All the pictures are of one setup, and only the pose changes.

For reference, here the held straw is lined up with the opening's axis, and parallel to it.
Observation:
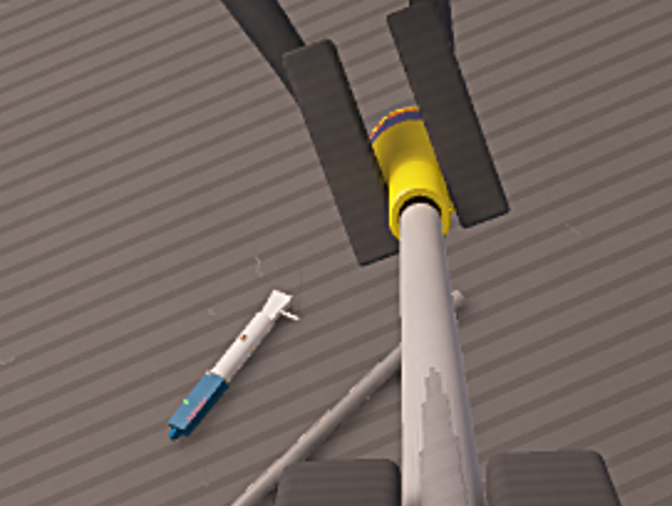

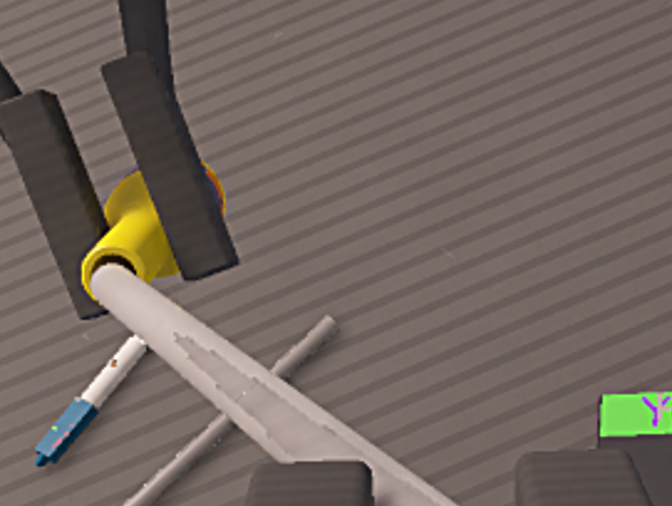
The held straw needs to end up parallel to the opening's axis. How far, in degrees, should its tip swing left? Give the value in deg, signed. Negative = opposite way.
-18.9
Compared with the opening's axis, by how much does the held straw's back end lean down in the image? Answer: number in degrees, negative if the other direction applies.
-3.1
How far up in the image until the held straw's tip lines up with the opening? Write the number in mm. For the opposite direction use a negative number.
0
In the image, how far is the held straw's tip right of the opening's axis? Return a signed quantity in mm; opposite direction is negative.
1
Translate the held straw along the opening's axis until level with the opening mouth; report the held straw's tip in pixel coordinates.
(121, 274)

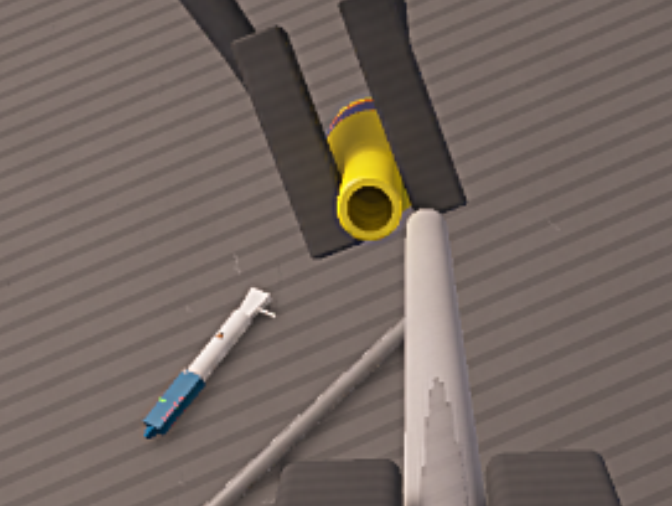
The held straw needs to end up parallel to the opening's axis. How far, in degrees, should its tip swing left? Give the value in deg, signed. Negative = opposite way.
0.4
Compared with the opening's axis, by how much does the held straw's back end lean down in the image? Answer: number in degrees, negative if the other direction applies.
-0.4
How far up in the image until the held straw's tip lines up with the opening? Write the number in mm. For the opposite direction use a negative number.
3
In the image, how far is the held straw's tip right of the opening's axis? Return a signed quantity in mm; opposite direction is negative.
9
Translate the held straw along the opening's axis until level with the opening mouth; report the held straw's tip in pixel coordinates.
(426, 229)

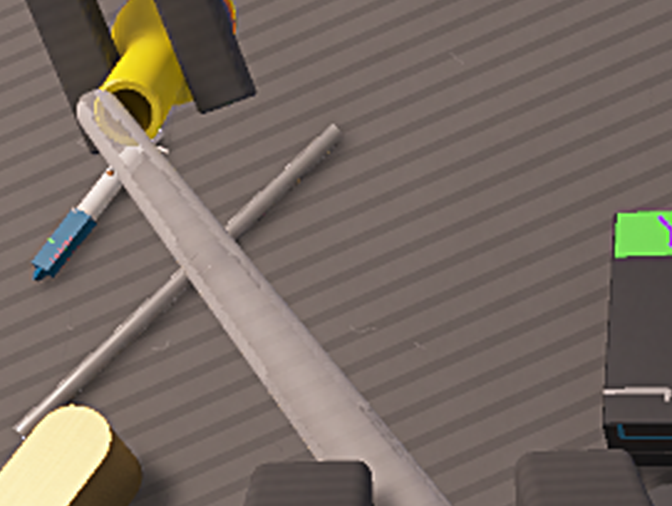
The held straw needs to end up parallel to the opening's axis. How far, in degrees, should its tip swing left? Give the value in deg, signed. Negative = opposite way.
-18.6
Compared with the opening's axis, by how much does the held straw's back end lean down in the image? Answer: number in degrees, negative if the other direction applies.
1.0
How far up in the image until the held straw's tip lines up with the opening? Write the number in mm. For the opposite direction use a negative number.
-1
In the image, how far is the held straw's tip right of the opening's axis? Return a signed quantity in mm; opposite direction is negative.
-3
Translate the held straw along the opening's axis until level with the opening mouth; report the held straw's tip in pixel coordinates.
(104, 105)

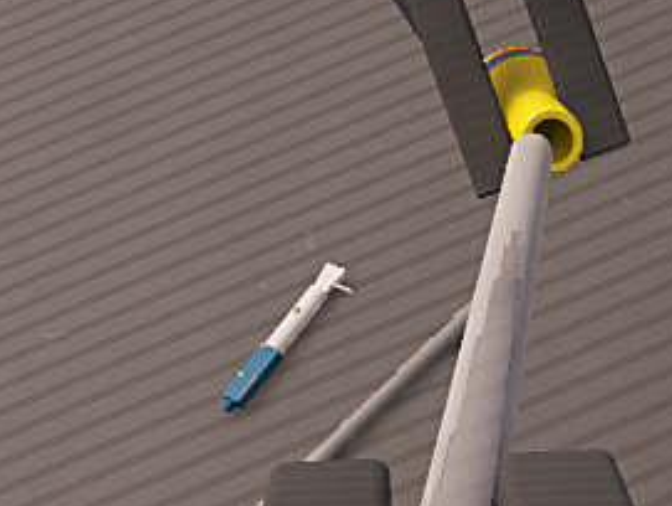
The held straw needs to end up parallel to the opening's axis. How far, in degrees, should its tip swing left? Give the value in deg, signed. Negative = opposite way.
6.8
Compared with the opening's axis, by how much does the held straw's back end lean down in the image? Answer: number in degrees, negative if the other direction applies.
4.7
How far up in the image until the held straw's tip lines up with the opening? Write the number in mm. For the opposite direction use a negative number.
1
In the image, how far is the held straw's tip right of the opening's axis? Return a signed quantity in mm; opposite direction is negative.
-4
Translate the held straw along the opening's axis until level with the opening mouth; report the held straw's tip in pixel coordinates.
(528, 149)

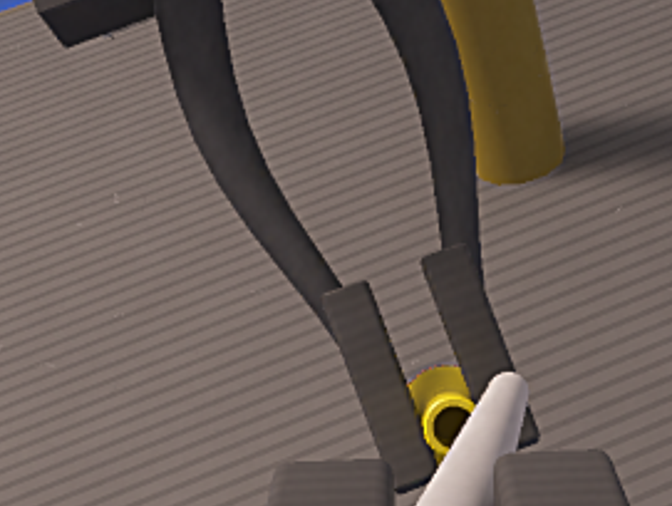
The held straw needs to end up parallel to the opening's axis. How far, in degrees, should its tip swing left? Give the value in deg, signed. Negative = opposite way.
5.0
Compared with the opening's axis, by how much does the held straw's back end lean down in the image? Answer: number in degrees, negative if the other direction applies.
2.9
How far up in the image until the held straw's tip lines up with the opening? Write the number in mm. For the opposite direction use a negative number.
-6
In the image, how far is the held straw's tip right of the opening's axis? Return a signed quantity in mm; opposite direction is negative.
9
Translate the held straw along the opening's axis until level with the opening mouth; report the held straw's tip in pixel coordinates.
(506, 391)

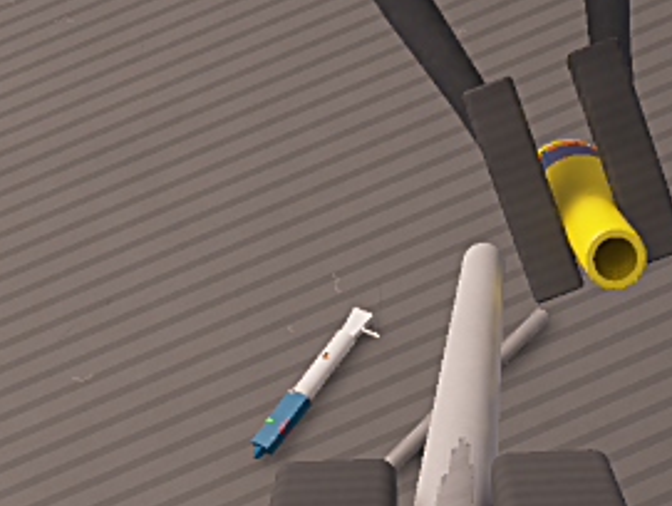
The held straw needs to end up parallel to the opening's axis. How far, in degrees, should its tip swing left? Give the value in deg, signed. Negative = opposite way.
3.8
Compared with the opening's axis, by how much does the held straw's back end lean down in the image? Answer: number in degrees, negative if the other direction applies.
-2.6
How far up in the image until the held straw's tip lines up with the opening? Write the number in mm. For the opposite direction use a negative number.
0
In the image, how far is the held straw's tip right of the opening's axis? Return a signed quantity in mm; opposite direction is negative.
-22
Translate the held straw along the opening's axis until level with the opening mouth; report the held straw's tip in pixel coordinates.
(483, 262)
